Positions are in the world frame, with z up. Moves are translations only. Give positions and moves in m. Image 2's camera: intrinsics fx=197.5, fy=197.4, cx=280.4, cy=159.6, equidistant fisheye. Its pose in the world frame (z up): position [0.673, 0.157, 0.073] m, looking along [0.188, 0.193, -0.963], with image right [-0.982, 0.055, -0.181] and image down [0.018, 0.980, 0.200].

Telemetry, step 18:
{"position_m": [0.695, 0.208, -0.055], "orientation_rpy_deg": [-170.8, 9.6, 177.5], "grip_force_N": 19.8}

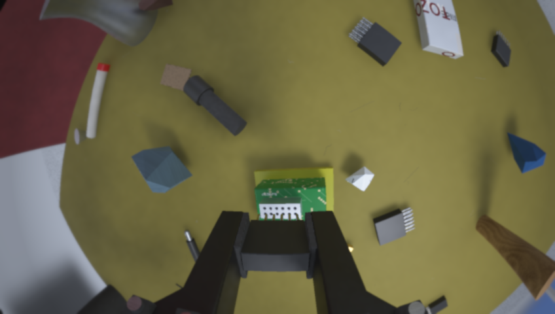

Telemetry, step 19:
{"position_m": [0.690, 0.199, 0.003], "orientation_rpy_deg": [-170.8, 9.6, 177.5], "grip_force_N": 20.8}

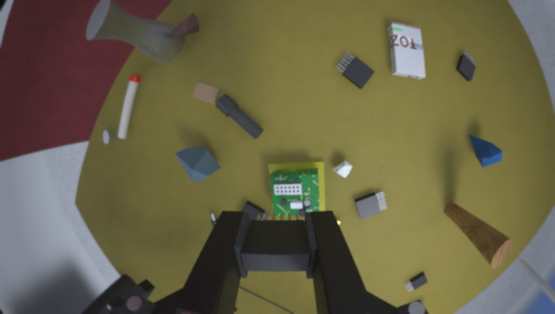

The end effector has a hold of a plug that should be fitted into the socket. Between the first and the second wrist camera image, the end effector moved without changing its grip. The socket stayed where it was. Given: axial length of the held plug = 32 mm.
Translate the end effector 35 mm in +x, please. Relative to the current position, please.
[0.035, 0.000, 0.000]
